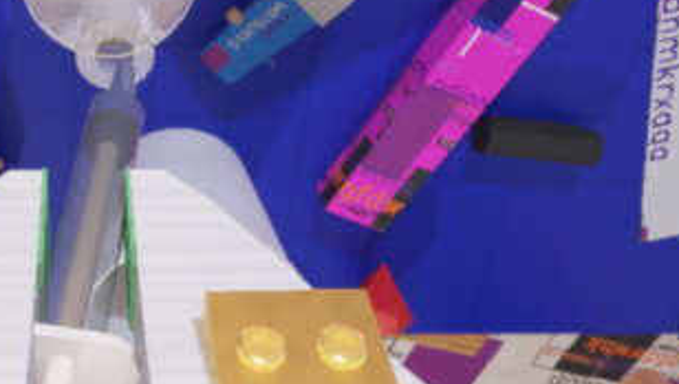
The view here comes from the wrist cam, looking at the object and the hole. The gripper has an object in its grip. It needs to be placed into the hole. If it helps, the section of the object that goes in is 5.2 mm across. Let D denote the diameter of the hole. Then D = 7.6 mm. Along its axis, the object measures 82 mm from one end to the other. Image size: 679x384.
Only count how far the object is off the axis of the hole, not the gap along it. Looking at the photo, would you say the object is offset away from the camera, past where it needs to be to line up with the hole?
Yes
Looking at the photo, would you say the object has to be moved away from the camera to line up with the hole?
No
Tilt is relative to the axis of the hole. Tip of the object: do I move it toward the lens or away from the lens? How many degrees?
Away from the lens, 2°
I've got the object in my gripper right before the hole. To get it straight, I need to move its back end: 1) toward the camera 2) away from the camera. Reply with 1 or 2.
1
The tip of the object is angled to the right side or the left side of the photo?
It is angled to the right side.
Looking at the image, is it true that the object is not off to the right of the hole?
No
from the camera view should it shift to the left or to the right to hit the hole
to the left
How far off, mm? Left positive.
-2 mm
